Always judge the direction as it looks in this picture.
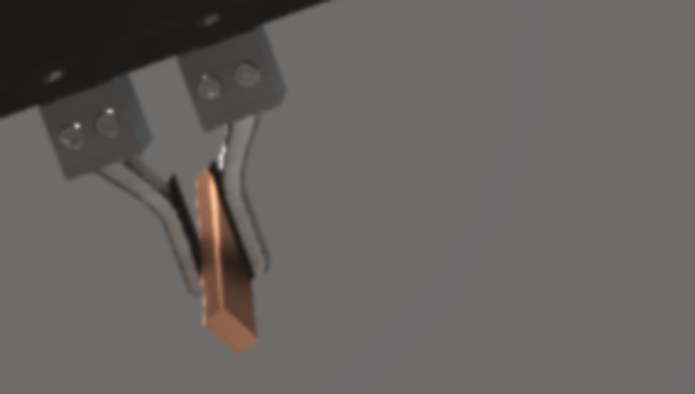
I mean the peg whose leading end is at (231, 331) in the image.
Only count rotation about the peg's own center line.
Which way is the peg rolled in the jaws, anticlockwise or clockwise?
anticlockwise
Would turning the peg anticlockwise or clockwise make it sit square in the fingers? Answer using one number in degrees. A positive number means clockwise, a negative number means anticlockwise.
22
